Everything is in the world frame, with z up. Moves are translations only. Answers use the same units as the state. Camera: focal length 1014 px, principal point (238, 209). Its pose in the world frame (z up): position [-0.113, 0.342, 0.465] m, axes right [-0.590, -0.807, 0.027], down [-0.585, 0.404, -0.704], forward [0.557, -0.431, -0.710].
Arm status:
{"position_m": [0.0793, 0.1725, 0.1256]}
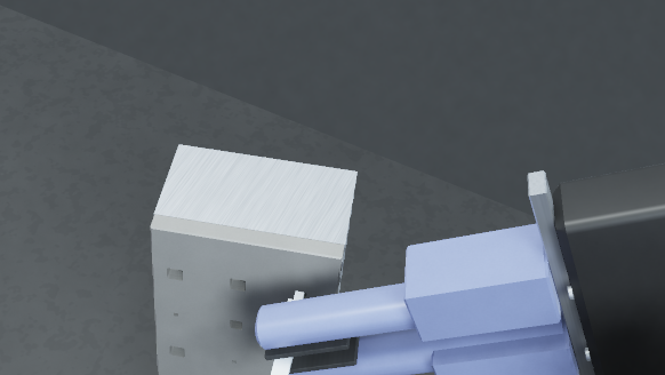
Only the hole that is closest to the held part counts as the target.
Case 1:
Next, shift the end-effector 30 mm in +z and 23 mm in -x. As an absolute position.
[0.0563, 0.1725, 0.1556]
